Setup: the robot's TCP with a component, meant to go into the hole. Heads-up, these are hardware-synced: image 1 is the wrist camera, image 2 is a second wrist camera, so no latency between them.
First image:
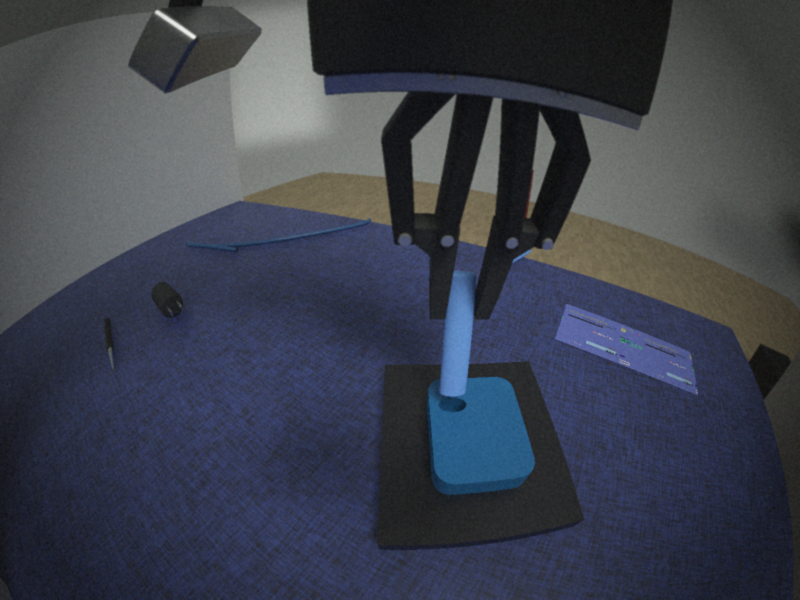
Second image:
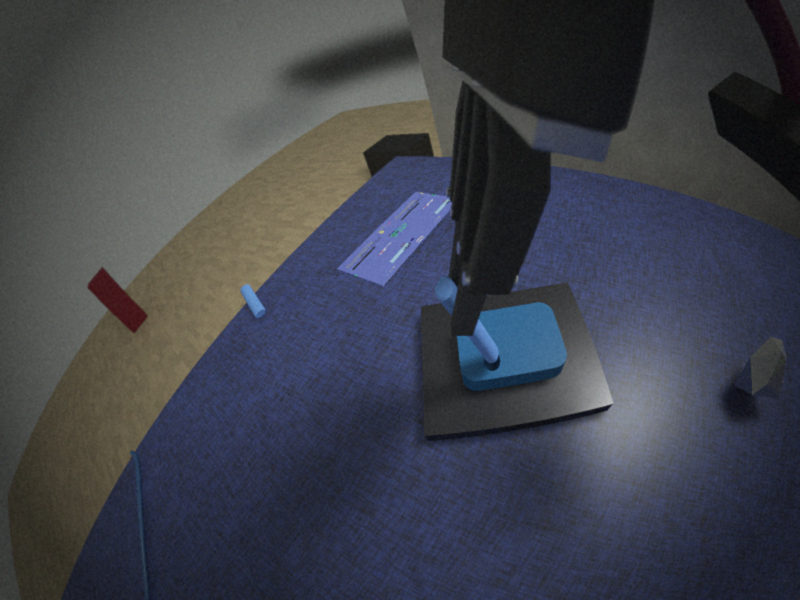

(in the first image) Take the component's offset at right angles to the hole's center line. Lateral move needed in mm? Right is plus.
1.4 mm

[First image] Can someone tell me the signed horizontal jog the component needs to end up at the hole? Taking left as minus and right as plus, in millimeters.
+1.4 mm

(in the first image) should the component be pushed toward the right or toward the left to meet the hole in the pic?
toward the right

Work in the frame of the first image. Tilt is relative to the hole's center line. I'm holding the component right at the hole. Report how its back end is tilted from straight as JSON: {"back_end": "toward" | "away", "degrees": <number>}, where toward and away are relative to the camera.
{"back_end": "away", "degrees": 17}

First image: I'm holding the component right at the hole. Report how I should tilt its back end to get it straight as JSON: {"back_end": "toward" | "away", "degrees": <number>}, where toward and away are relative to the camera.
{"back_end": "toward", "degrees": 17}

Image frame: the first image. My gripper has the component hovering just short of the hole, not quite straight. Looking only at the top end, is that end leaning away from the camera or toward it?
Away from the camera.

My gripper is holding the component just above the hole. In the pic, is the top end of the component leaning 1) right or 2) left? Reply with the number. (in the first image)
2
